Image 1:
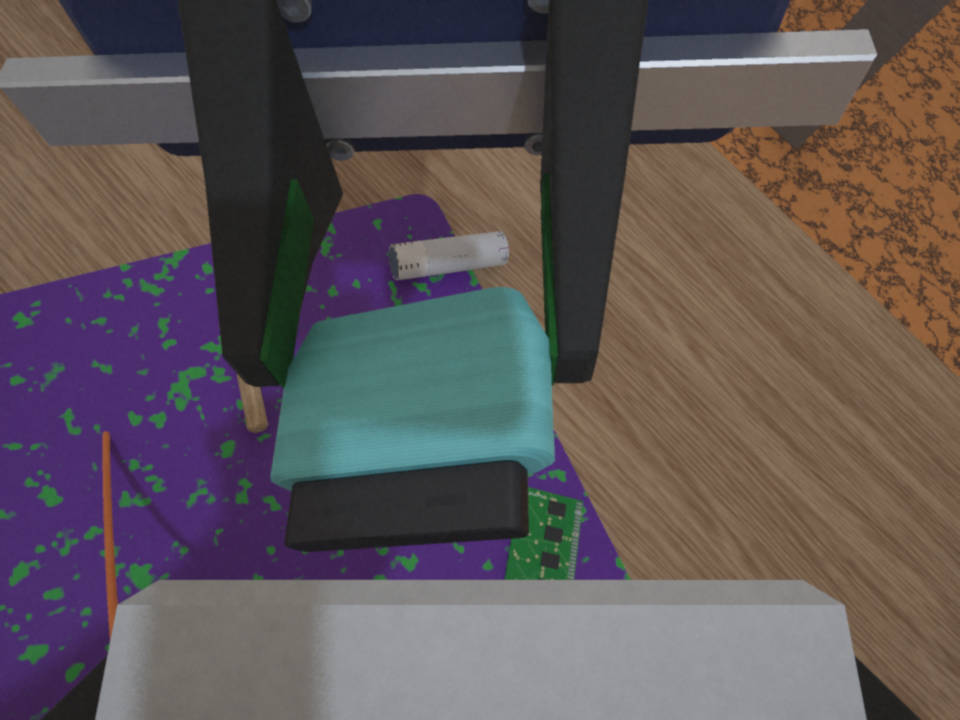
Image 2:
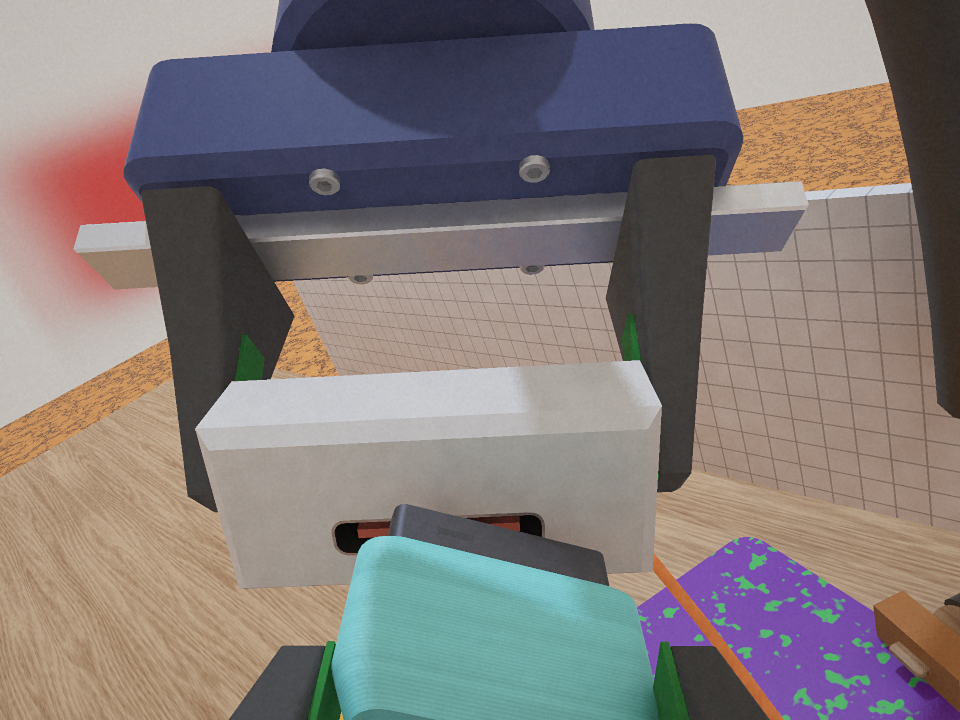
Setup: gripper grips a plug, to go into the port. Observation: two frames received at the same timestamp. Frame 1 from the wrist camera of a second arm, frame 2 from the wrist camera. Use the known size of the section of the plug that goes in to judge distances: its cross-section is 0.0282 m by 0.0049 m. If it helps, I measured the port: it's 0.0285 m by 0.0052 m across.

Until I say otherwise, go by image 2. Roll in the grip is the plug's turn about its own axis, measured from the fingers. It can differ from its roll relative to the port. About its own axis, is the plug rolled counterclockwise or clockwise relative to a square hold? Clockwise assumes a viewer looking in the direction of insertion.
Clockwise
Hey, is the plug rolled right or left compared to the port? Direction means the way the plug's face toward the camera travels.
Right
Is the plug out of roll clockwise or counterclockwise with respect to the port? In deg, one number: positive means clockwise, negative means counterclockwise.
21
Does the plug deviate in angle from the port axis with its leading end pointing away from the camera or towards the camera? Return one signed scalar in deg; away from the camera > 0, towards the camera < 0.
-4
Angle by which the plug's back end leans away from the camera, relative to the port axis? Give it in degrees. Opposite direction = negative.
4
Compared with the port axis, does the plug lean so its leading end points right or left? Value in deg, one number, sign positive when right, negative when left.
0
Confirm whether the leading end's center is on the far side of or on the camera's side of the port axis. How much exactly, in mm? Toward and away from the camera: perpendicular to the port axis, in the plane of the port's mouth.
3.3 mm to the camera's side
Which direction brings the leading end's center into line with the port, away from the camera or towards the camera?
Away
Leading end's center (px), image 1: (401, 541)
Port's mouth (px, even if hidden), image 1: (478, 589)
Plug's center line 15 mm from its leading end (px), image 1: (409, 412)
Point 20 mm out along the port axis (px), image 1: (478, 413)
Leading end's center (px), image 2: (498, 540)
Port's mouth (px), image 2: (438, 534)
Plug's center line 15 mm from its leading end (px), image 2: (499, 638)
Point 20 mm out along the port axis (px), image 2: (425, 652)
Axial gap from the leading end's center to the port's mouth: 4.8 mm
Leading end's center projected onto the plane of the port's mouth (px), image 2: (498, 516)
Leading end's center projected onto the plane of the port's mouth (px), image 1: (399, 588)
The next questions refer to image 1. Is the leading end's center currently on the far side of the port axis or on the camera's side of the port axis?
Camera's side
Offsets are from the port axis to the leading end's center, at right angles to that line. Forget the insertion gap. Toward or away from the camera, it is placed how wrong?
Too much toward the camera
